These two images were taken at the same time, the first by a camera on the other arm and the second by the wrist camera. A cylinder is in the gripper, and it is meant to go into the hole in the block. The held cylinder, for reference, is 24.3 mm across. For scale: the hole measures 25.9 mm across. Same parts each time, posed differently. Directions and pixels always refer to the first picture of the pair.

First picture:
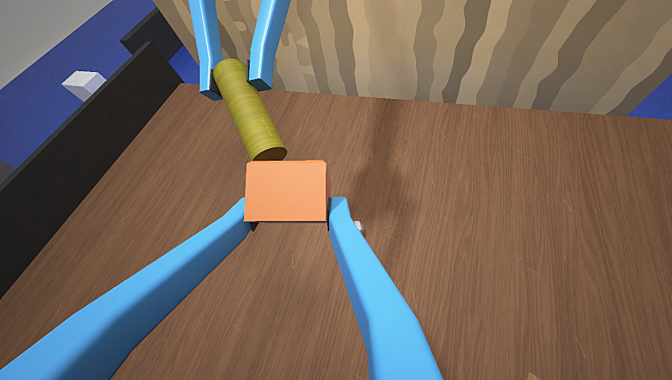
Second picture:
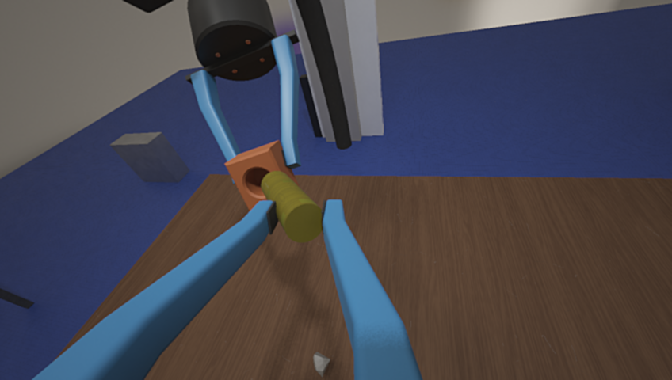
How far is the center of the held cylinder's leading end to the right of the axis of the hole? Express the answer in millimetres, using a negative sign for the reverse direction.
-15.6
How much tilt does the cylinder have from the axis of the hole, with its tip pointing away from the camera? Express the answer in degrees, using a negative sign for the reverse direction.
-13
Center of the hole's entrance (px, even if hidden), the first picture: x=294, y=170
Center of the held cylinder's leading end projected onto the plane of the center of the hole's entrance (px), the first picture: x=269, y=171

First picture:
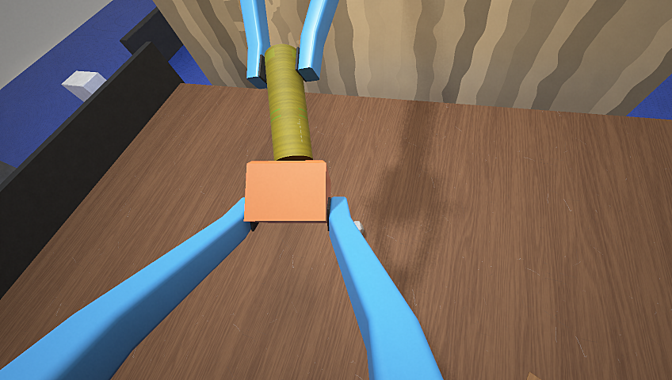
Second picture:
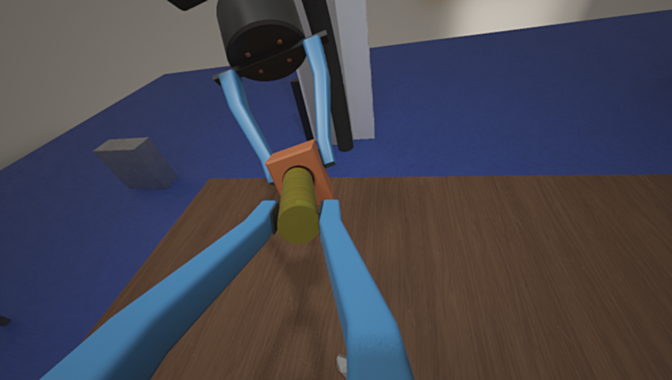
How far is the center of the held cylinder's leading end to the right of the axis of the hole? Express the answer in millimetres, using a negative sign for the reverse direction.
-0.4
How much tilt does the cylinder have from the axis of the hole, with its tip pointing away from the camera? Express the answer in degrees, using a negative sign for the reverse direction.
-3
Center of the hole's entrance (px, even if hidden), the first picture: x=294, y=170
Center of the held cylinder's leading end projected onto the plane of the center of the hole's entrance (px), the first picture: x=293, y=169

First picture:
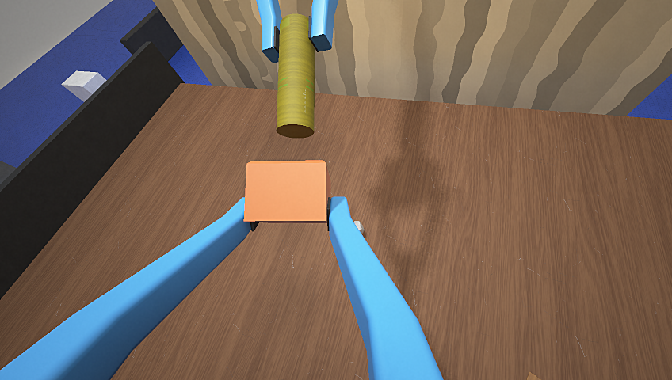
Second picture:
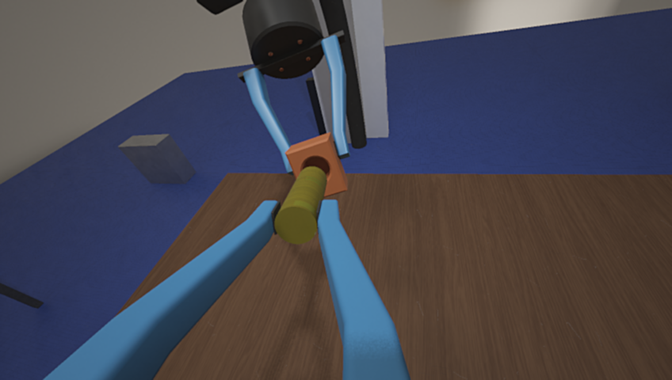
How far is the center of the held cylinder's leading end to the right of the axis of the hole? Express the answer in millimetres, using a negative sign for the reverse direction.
0.0
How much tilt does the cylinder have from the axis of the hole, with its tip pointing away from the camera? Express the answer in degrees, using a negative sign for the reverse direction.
0
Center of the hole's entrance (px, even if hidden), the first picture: x=294, y=170
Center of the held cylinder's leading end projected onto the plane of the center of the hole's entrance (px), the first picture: x=294, y=170

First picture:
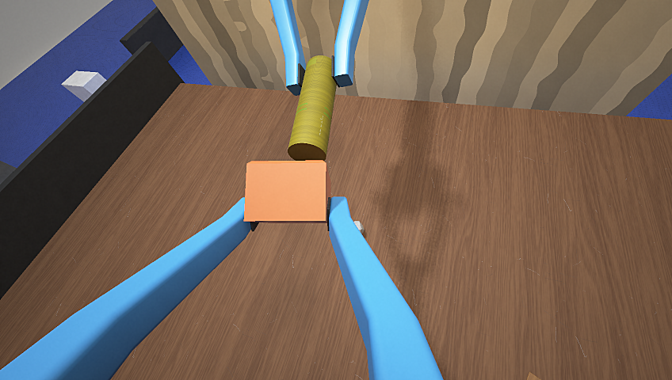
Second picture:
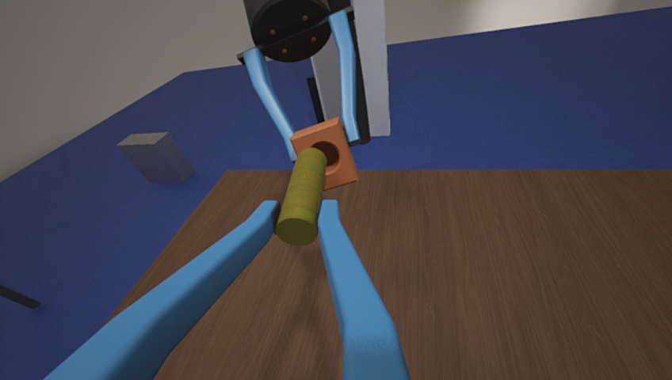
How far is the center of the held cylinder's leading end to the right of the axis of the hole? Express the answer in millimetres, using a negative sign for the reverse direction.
7.6
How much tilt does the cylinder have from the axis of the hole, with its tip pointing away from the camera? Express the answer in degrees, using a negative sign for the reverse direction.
-15
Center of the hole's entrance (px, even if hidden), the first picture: x=294, y=170
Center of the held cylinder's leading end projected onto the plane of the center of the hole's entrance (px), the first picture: x=306, y=168
